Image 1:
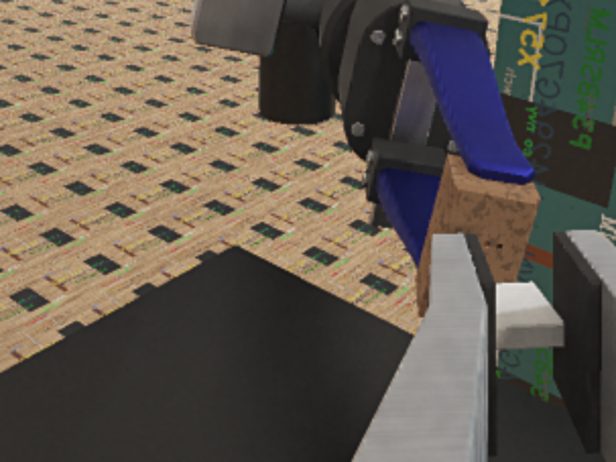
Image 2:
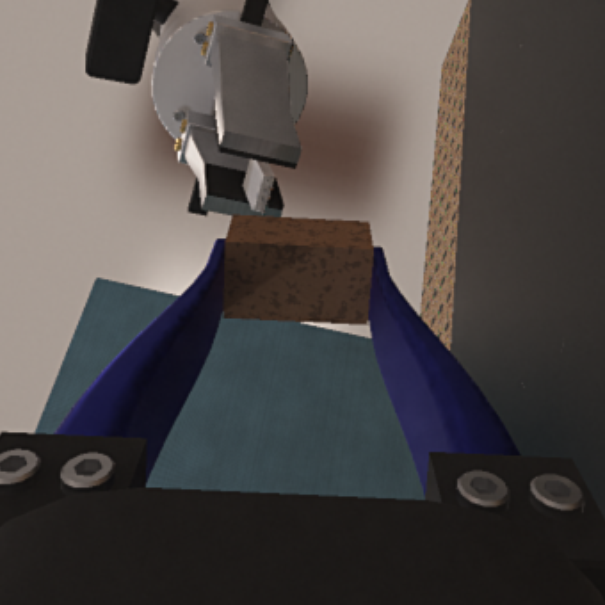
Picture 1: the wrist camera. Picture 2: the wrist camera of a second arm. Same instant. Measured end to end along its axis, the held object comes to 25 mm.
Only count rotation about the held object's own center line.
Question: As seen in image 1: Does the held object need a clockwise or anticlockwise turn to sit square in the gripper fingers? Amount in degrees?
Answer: 0°
